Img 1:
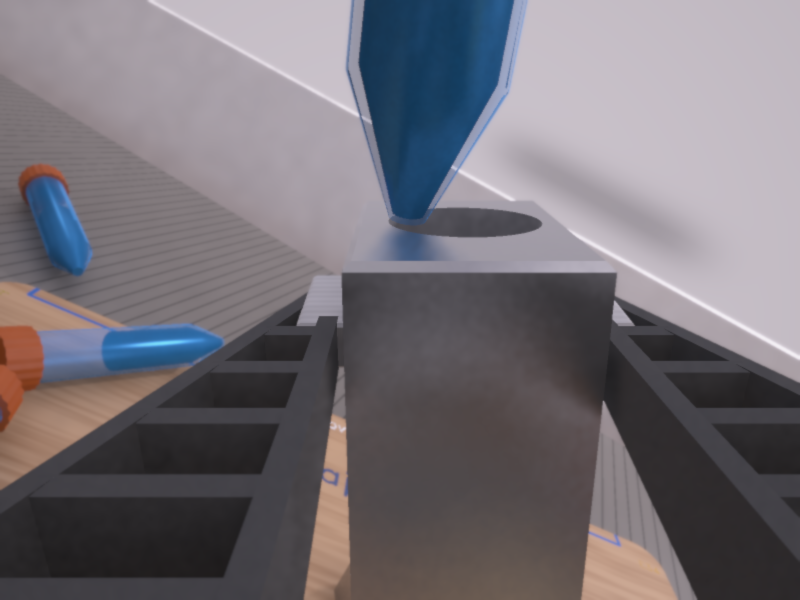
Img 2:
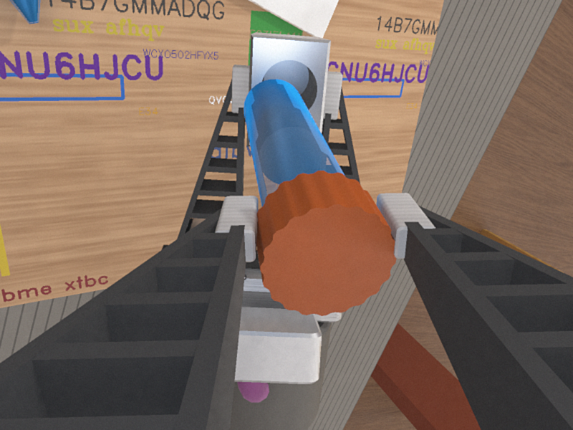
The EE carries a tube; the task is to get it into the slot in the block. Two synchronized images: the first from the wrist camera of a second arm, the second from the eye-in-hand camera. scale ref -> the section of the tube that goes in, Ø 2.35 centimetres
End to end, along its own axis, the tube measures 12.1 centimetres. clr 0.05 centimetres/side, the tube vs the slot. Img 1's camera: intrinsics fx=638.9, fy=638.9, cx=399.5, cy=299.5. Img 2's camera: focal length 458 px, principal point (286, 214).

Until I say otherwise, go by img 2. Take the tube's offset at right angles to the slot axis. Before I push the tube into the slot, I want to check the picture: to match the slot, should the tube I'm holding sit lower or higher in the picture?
higher

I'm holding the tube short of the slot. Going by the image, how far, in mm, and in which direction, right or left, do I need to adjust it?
9.3 mm, right

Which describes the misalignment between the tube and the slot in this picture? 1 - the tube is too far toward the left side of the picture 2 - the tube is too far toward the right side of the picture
1

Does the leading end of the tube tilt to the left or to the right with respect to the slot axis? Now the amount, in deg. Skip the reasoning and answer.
left, 7°

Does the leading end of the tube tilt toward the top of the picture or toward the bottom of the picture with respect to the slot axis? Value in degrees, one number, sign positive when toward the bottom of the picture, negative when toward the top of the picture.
-9

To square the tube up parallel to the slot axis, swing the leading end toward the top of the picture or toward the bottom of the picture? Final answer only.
down
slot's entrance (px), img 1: (464, 220)
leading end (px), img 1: (407, 218)
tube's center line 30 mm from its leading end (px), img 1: (437, 11)
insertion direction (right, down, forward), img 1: [0.00, 0.95, 0.31]
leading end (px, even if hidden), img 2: (267, 92)
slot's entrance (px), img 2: (289, 89)
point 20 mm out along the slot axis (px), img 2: (290, 96)
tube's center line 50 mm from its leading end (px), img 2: (283, 136)
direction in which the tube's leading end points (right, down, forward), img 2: [-0.14, -0.52, 0.84]
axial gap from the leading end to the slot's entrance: 0.7 mm
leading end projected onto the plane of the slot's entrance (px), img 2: (267, 92)
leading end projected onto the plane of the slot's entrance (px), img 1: (407, 223)
